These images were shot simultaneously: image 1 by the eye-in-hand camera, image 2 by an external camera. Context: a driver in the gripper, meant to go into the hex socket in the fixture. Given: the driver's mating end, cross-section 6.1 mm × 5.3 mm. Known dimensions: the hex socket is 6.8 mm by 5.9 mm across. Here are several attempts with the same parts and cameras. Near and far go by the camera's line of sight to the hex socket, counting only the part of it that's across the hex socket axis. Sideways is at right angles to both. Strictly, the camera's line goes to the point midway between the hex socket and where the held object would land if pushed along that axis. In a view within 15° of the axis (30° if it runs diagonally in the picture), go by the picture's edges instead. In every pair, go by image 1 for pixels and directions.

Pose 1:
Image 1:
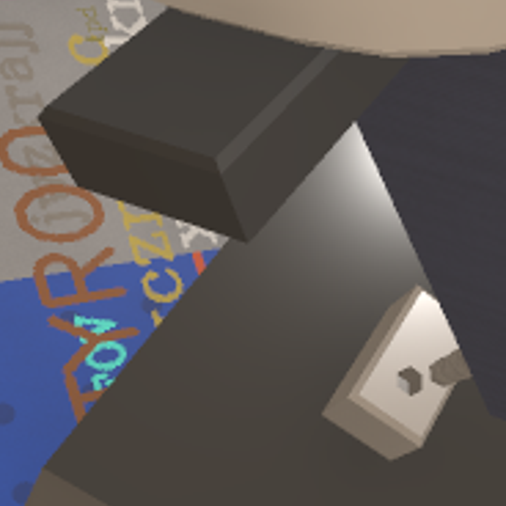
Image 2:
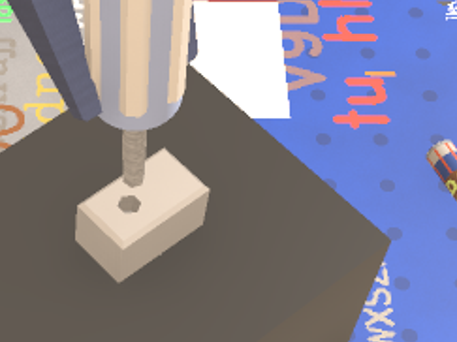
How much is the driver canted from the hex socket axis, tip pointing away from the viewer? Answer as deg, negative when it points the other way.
4.0
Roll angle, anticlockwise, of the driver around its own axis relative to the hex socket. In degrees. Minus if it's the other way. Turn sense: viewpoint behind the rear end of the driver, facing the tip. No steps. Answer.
7.4
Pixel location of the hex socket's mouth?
x=410, y=381
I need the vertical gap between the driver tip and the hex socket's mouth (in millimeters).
13.6 mm

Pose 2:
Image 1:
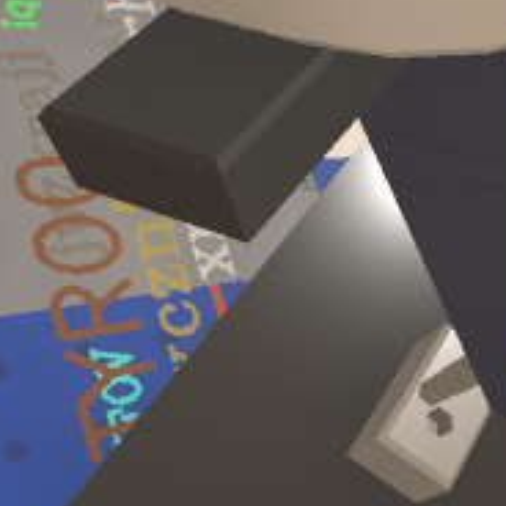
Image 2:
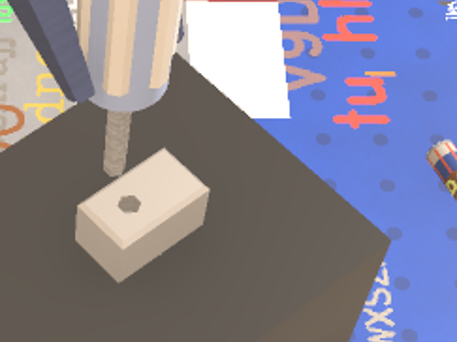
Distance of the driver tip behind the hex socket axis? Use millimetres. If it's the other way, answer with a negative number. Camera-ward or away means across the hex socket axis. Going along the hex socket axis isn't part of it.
-3.6
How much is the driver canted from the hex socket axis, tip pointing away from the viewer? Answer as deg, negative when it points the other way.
0.0
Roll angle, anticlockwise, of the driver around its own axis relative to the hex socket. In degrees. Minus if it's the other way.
-0.8
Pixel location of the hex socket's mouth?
x=439, y=422
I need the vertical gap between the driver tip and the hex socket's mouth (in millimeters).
8.7 mm

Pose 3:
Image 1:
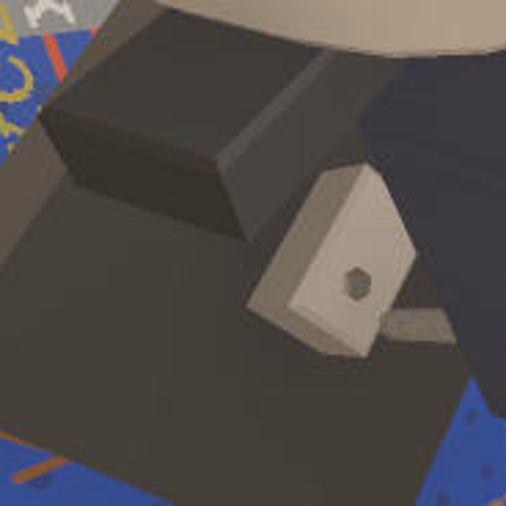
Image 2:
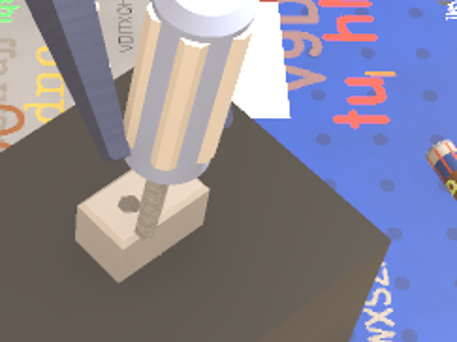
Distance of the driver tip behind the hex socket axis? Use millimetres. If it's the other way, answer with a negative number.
7.0
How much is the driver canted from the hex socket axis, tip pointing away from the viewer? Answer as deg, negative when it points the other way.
-3.8
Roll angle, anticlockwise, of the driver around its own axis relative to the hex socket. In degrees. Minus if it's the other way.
-0.1
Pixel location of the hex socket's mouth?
x=357, y=284
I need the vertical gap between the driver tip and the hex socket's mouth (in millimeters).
0.5 mm
